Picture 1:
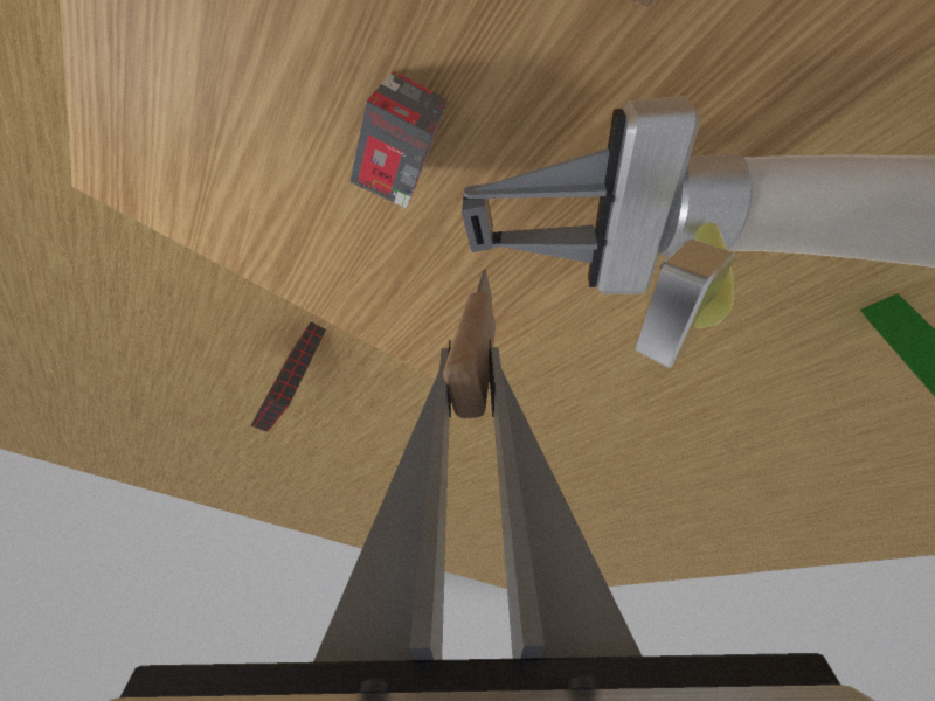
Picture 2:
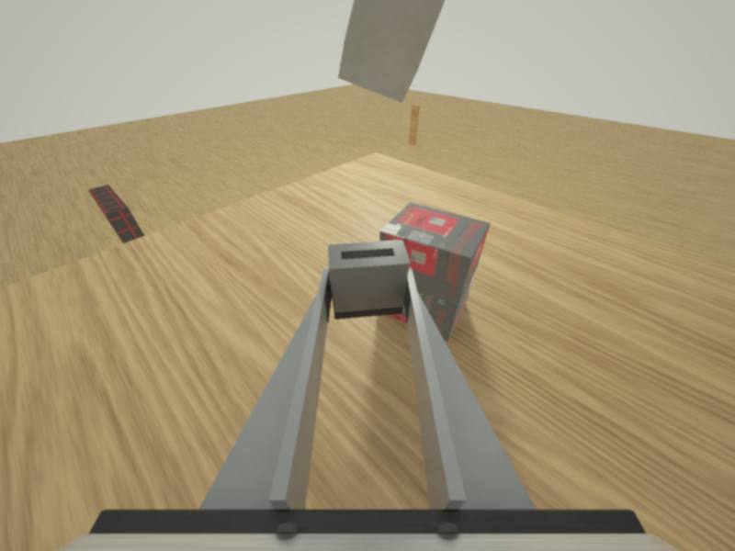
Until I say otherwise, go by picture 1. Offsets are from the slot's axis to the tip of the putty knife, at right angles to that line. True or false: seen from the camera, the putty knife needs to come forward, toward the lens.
False
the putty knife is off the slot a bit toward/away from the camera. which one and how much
toward, 1.3 mm
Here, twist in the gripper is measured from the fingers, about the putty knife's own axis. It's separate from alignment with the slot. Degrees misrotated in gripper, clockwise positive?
-12°
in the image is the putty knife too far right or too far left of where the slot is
too far right
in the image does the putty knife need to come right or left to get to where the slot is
left
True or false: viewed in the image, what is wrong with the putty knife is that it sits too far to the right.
True
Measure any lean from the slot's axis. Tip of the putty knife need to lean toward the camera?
Yes
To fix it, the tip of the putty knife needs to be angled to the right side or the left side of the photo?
It needs to be angled to the left side.
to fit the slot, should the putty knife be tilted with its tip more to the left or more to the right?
left
